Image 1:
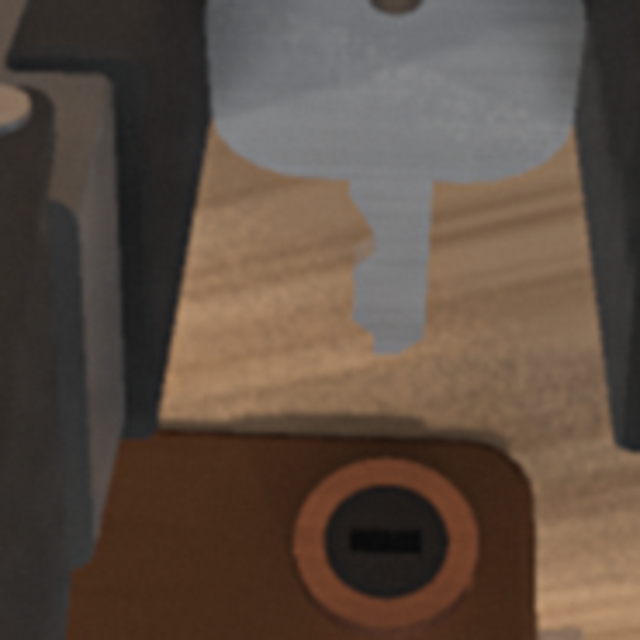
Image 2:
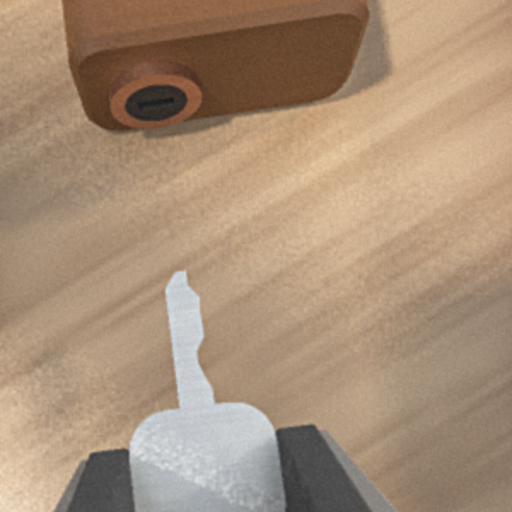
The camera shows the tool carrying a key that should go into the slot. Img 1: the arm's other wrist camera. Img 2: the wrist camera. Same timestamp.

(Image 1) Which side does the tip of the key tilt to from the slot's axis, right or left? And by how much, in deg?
0 deg

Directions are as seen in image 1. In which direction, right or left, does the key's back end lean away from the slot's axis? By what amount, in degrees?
0 deg
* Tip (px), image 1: (385, 344)
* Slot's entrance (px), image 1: (386, 540)
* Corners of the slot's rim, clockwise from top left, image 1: (350, 526), (422, 529), (422, 554), (349, 552)
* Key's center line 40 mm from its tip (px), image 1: (394, 53)
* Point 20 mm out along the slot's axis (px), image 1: (389, 437)
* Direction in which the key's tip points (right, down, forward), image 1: [-0.01, 0.67, 0.74]
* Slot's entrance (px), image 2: (156, 103)
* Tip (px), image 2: (180, 273)
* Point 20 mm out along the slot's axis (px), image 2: (168, 199)
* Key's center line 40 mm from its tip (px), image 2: (206, 479)
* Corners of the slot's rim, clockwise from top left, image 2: (137, 102), (173, 96), (174, 104), (139, 110)
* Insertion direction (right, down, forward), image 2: [-0.12, -0.99, 0.12]
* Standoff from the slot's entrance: 35.0 mm
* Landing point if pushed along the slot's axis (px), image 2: (159, 104)
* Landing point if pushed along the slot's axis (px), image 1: (381, 536)
